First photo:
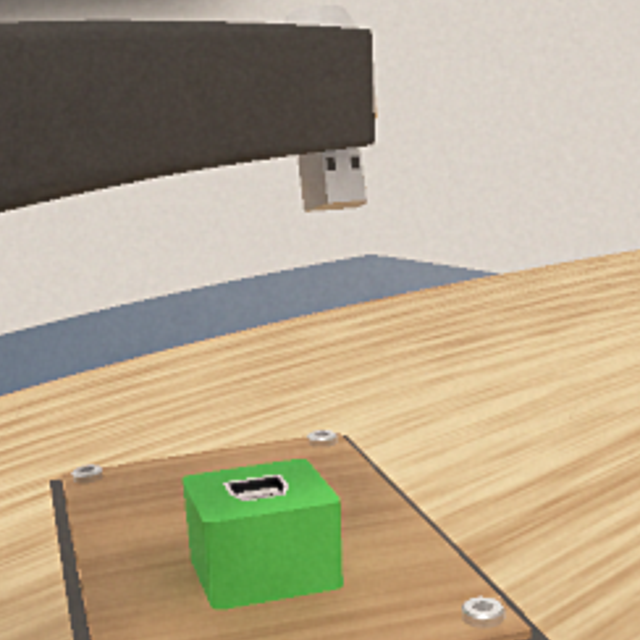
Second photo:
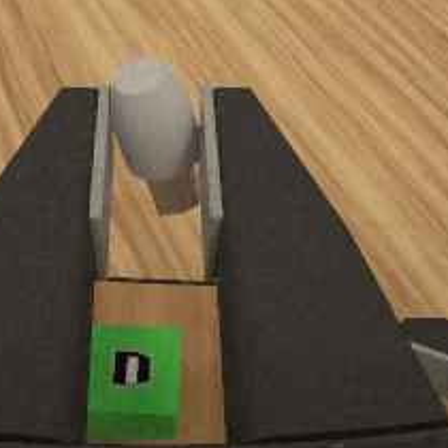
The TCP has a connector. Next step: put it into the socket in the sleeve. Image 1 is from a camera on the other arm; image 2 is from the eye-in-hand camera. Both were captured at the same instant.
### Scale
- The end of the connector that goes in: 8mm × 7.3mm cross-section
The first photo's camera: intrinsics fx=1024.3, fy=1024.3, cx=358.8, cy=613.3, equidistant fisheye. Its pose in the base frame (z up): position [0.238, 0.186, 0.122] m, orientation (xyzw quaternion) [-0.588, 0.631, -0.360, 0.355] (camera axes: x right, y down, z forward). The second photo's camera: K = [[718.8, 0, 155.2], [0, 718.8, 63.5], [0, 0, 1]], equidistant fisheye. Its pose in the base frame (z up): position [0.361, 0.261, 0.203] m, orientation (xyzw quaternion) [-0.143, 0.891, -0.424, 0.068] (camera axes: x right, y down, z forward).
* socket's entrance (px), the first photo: (258, 488)
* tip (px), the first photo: (338, 206)
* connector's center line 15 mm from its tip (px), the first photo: (326, 105)
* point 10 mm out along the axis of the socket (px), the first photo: (254, 428)
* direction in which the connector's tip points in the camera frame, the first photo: [0.11, 0.95, 0.29]
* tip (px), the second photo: (179, 196)
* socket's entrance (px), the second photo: (131, 368)
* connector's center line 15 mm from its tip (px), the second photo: (160, 139)
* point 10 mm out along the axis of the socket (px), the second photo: (130, 346)
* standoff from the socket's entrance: 44 mm
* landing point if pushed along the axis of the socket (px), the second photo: (174, 322)
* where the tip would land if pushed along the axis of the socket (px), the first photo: (347, 496)
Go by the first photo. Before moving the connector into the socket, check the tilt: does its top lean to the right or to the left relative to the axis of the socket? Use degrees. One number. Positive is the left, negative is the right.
4.2
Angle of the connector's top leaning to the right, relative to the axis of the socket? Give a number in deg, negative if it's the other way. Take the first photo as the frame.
-4.2
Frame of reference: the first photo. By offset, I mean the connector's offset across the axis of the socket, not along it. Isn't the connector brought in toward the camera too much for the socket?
Yes
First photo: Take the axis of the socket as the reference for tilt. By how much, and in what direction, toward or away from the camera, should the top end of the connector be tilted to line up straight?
12.8° toward the camera
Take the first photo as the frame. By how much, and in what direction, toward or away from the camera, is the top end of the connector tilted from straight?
12.8° away from the camera
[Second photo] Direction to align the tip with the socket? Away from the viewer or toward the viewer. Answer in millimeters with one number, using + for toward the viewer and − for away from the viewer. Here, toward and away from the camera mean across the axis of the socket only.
12
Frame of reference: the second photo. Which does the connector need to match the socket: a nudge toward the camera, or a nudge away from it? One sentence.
It needs a nudge toward the camera.
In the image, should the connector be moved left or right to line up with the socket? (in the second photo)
Left
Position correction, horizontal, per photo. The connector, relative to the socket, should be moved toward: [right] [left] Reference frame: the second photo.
Left
